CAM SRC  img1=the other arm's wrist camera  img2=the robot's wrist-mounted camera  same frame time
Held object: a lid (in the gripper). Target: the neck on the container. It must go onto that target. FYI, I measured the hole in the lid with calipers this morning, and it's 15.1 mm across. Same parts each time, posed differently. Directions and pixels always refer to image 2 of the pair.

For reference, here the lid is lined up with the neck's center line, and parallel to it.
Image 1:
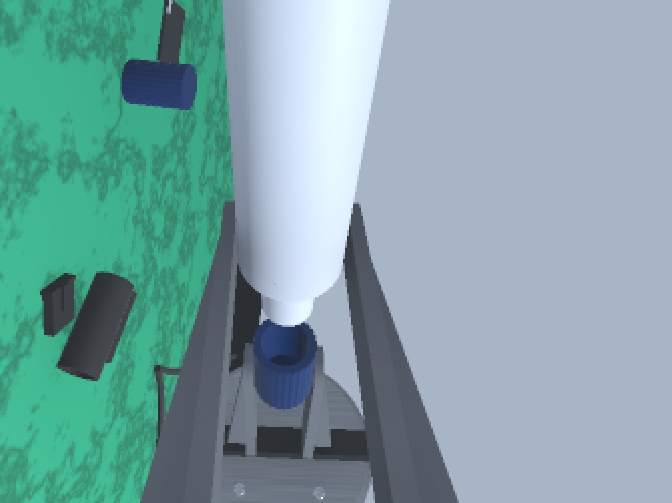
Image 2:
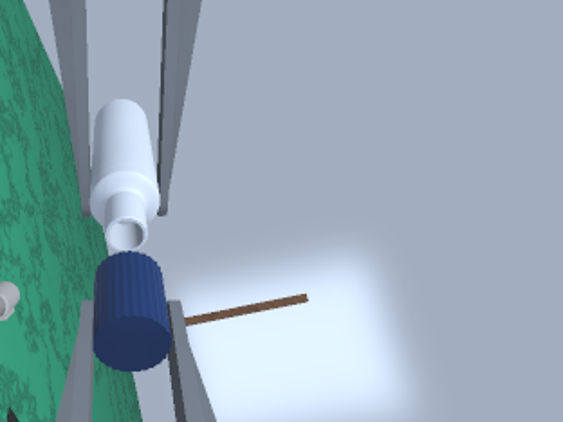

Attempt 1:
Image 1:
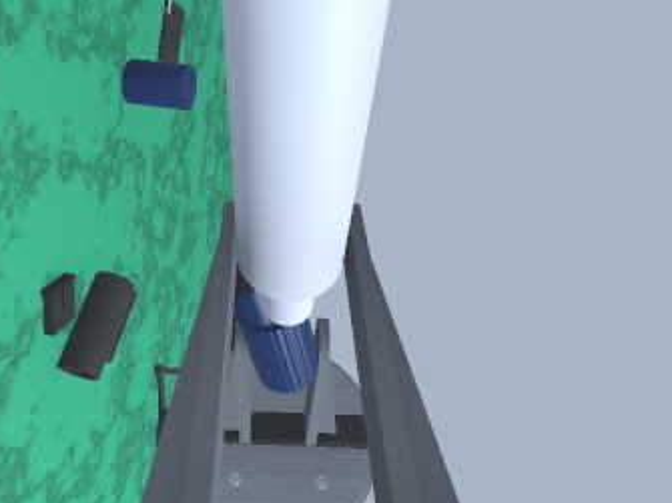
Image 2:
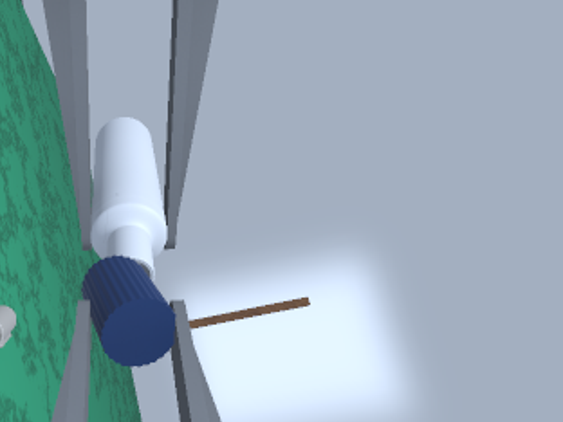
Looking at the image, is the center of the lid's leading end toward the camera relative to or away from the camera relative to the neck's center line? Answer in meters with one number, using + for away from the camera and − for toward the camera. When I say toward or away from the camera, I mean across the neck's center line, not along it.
+0.001
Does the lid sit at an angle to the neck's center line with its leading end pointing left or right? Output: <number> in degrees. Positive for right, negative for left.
-13.4
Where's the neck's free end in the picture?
(131, 276)
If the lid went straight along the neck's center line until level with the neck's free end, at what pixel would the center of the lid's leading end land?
(114, 279)
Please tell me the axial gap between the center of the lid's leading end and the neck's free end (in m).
0.003

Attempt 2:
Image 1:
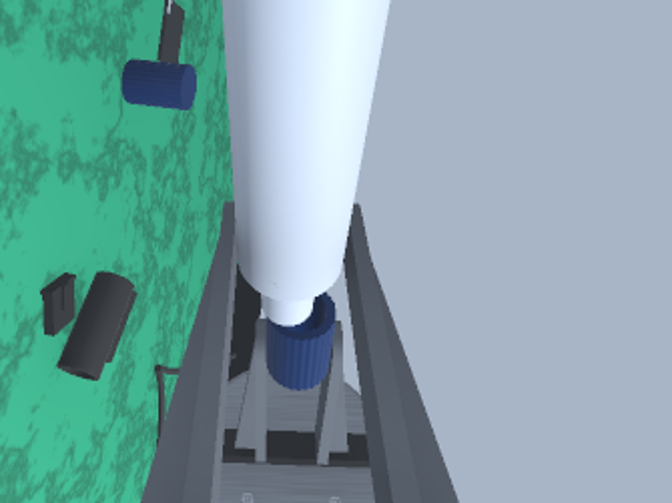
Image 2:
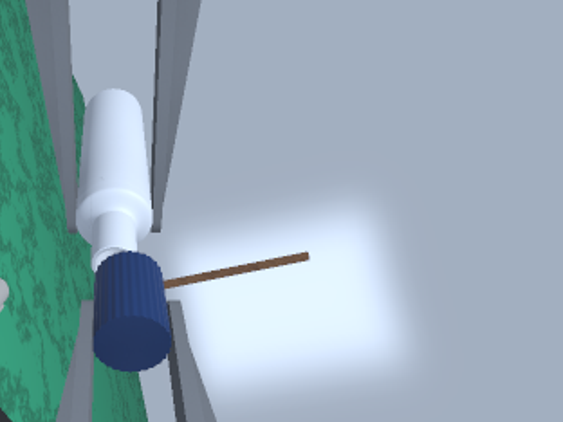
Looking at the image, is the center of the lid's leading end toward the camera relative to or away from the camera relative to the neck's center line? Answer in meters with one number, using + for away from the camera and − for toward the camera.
+0.001
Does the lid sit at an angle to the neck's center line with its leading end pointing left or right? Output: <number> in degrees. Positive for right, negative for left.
-0.3
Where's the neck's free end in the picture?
(114, 264)
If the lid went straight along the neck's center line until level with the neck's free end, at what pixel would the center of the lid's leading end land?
(127, 267)
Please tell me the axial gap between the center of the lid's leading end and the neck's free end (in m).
0.005

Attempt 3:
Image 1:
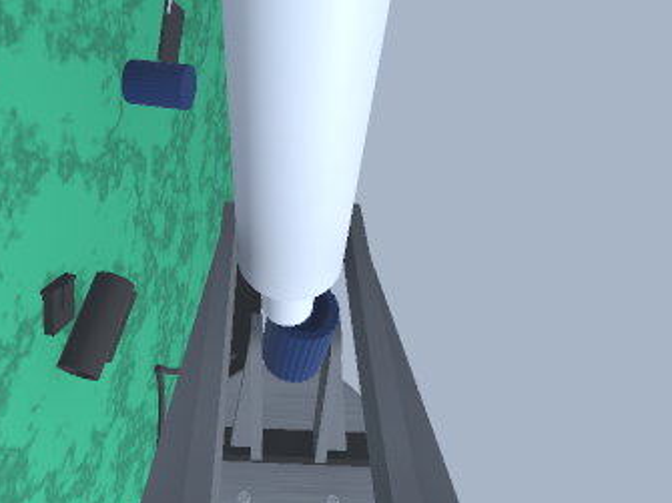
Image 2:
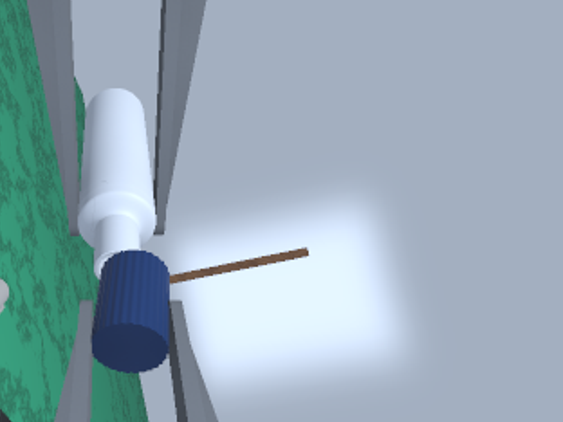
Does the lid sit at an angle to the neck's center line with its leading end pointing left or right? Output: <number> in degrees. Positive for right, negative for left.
+5.3
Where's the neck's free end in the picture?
(117, 269)
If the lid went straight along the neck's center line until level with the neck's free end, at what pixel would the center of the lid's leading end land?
(134, 269)
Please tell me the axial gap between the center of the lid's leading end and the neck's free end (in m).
0.003

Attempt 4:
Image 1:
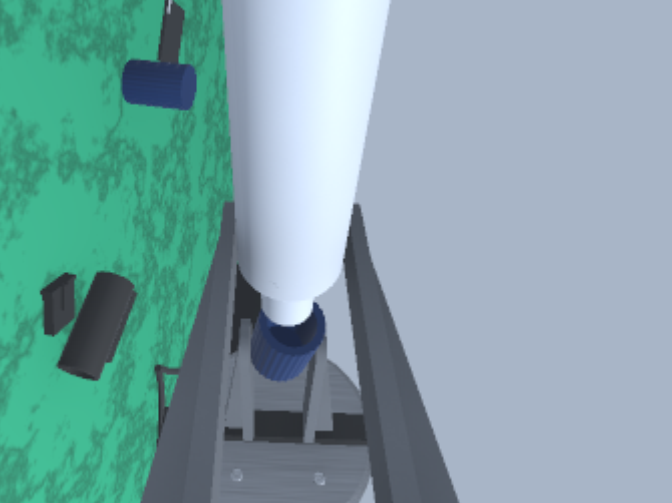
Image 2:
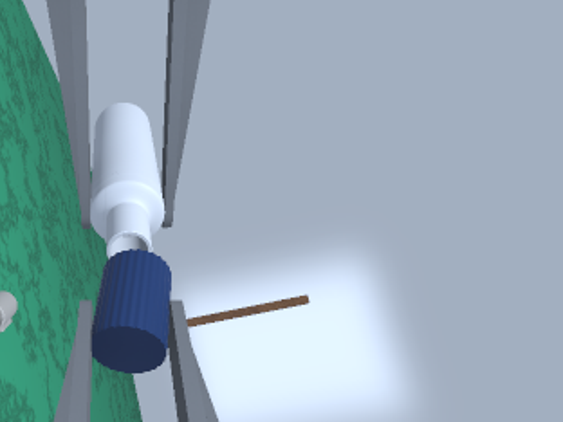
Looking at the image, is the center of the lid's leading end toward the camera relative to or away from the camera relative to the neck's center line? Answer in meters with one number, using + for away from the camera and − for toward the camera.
+0.001
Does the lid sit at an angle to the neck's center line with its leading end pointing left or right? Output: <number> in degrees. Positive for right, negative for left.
+8.1
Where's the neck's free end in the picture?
(129, 250)
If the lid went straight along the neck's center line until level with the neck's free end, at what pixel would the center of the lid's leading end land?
(135, 252)
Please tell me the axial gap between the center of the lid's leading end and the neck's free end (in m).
0.012
